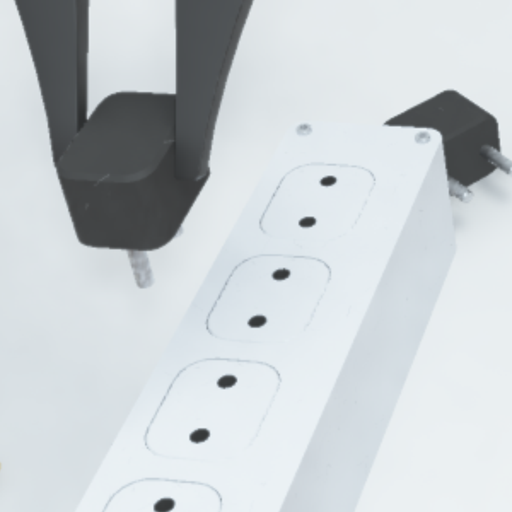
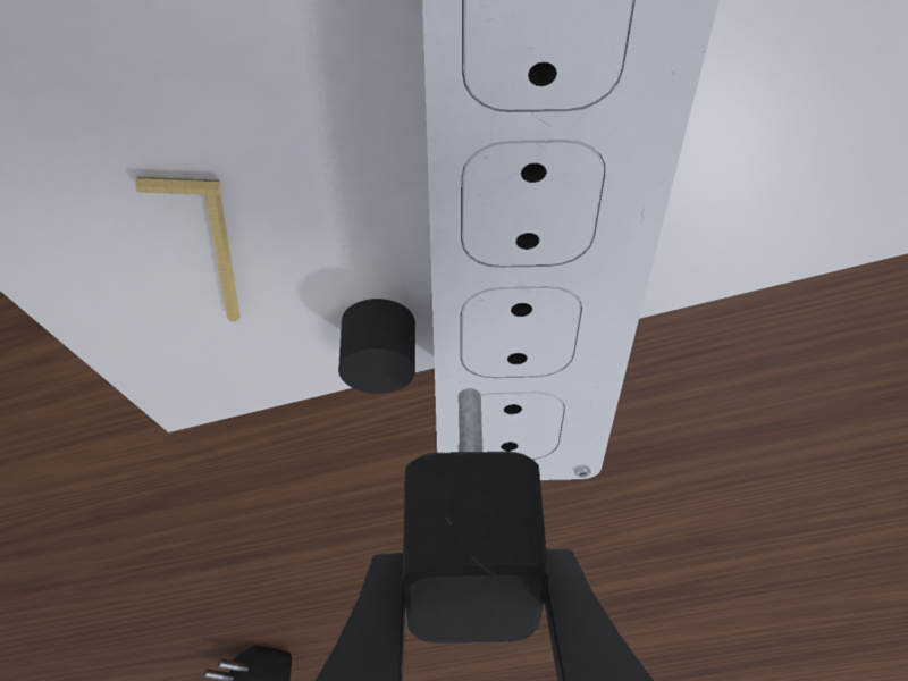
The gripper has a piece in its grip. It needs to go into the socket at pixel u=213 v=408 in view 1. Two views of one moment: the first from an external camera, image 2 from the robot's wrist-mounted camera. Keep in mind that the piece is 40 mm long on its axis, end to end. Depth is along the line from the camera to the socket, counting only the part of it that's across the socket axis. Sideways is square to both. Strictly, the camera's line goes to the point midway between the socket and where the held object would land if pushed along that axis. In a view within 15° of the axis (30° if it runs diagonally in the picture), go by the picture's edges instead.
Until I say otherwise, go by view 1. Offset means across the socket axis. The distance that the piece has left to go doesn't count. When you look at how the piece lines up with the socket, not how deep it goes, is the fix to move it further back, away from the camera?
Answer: No
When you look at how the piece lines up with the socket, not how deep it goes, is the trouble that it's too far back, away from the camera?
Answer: Yes
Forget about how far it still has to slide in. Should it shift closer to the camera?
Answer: Yes
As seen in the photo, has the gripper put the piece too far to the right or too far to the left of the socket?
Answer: It has put it too far to the left.
